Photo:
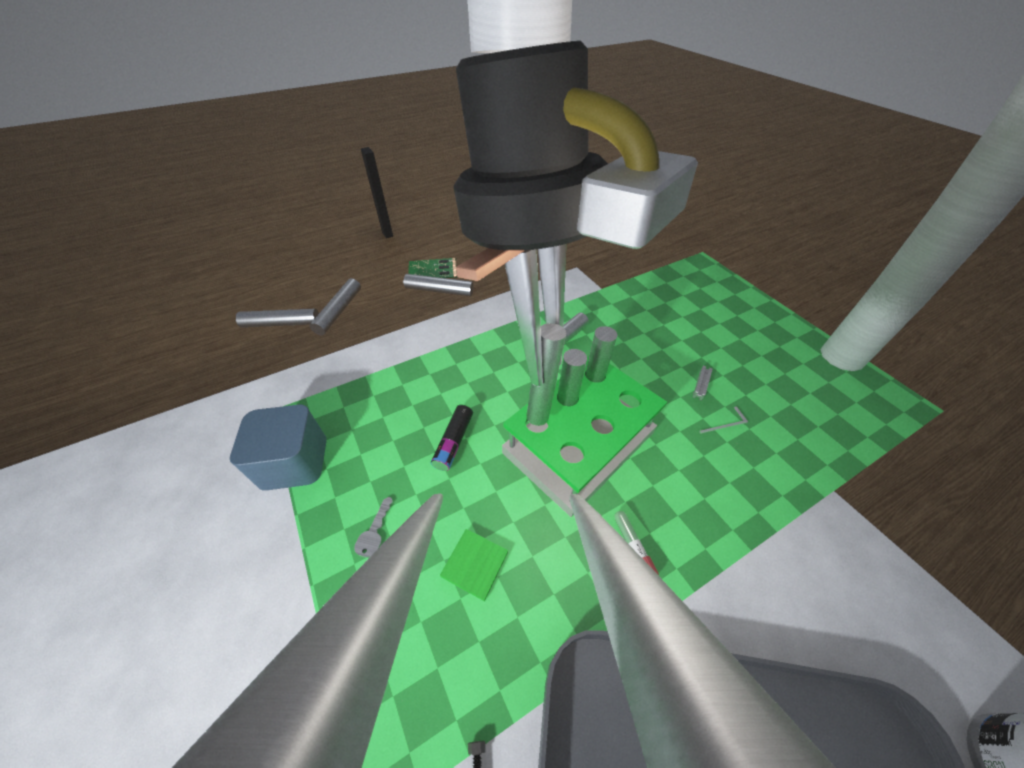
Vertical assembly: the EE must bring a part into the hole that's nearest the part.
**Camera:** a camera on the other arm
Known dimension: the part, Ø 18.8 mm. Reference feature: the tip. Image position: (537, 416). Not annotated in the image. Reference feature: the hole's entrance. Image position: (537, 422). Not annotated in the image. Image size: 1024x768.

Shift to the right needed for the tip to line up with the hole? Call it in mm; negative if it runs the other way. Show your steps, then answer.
Tip at (537, 416), hole at (537, 422)
Gap along the axis ≈ 9.9 mm
Pushed straight in, it lands at (536, 423)
Its miss has a component of 0.1 px to the left
Scale that way ≈ 1.18 px/mm
Offset = 0.1 / 1.18 = 0.1 mm
So: 0.1
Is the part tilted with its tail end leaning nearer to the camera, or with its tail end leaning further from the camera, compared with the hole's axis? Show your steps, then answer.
If it were straight, the part would be seen about 35° from end-on
It's seen about 41° from end-on
Its tail end leans 41 - 35 = 6° further from the camera, so its tip points nearer to the camera
So: further
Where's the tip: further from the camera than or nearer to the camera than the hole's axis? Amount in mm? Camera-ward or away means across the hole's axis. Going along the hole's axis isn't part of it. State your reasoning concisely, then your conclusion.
Tip at (537, 416), hole at (537, 422)
Gap along the axis ≈ 9.9 mm
Pushed straight in, it lands at (536, 423)
Its miss has a component of 0.9 px nearer to the camera
Scale that way ≈ 0.97 px/mm
Offset = 0.9 / 0.97 = 0.9 mm
So: nearer, 0.9 mm
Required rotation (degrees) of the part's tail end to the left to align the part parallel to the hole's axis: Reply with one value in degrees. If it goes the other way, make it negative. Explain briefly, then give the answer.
Tip at (537, 416)
50 mm back along its center line: (545, 373)
If it were straight, that would be at (541, 377)
The difference has a component of 3.4 px to the right
At about 1.35 px/mm, that's 3.4 / 1.35 = 2.5 mm
Its tail end leans asin(2.5 / 50) = 3° that way, so its tip points to the left
So: 3
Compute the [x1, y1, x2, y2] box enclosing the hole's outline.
[525, 413, 548, 432]
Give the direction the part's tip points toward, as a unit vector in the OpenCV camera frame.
[-0.07, 0.70, 0.71]
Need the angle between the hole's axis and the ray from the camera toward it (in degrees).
34°
